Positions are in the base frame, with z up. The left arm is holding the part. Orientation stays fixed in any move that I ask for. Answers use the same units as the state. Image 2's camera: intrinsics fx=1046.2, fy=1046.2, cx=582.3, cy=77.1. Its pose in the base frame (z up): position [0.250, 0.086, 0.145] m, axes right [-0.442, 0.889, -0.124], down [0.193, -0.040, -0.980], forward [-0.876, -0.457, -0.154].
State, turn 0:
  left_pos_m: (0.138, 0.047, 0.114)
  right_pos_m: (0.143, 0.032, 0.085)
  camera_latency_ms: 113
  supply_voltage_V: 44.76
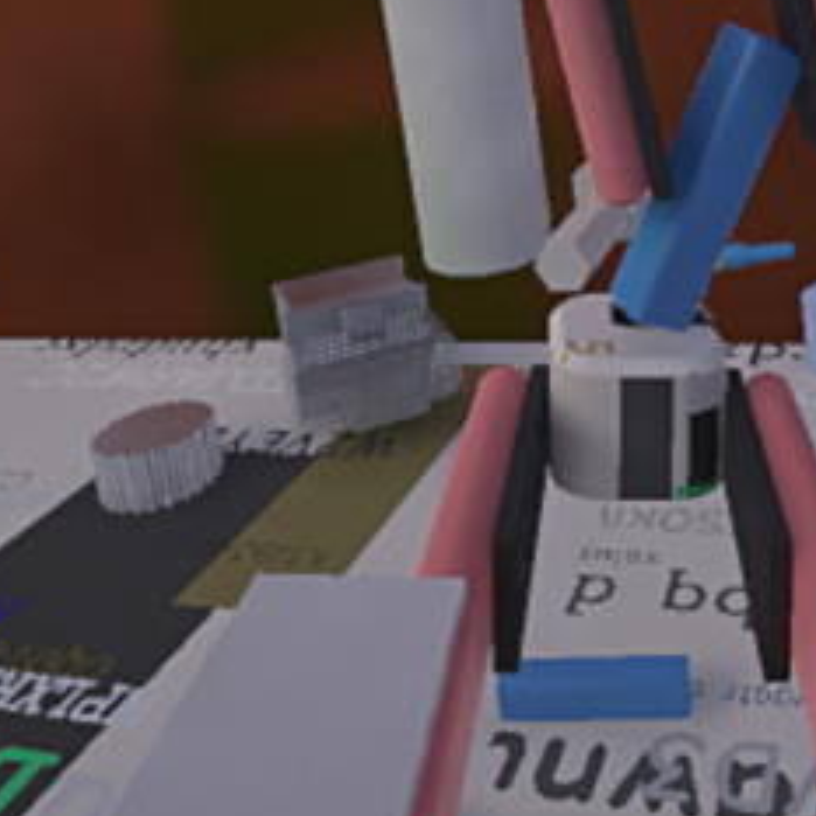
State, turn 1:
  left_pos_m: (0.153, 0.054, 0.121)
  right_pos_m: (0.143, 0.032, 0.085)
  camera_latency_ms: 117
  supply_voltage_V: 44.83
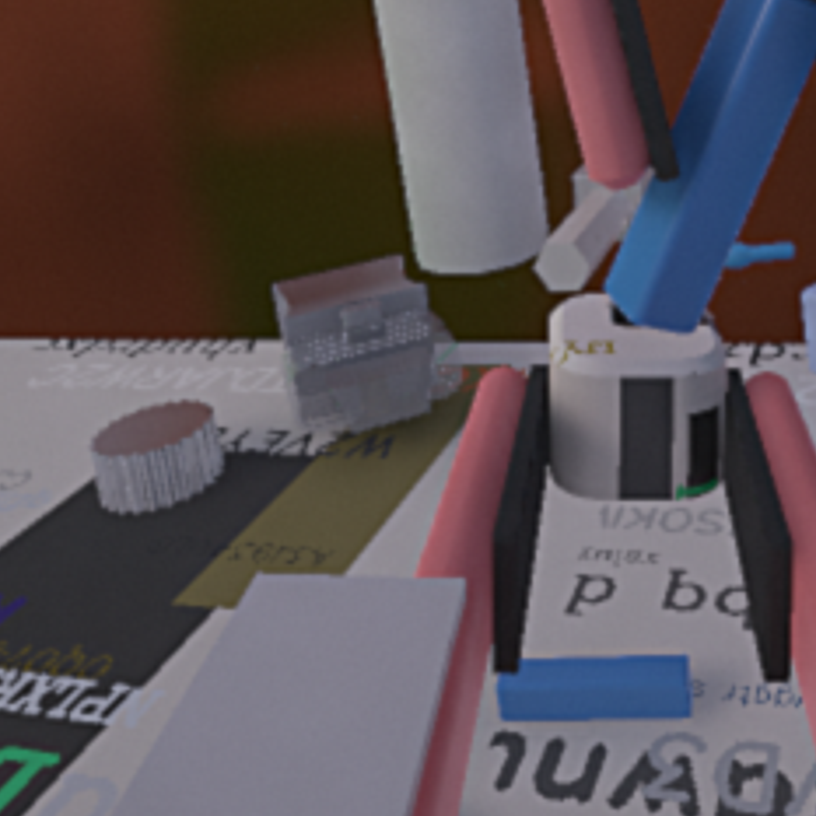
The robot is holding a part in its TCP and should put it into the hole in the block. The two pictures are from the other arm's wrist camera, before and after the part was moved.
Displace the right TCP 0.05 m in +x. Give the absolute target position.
(0.193, 0.032, 0.085)
